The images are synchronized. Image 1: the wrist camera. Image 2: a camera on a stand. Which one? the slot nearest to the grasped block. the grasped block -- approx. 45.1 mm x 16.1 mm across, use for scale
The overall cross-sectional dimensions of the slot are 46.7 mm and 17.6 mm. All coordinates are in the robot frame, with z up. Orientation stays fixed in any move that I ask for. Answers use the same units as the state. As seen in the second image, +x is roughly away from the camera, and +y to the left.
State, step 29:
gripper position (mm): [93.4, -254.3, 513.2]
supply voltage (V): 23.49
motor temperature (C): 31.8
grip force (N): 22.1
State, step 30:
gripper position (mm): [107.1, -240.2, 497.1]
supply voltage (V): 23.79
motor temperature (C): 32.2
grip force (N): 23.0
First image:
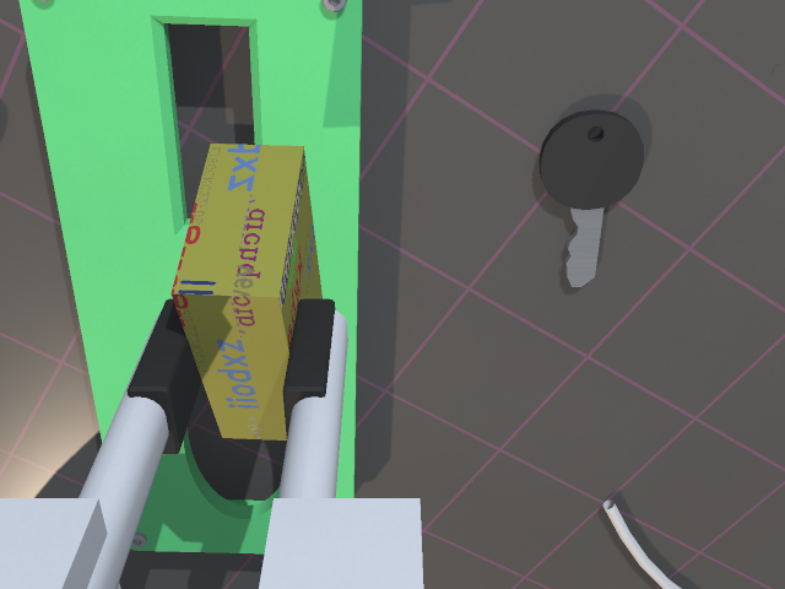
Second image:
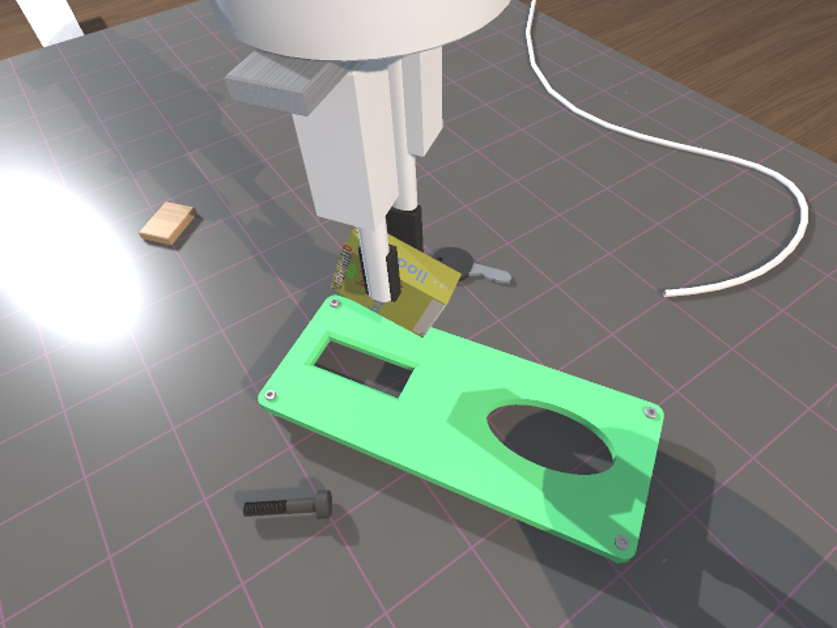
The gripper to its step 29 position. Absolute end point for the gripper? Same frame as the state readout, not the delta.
[93.4, -254.3, 513.2]
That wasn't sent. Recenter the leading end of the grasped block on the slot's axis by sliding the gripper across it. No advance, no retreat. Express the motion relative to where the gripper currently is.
[-12.0, 13.6, 0.0]
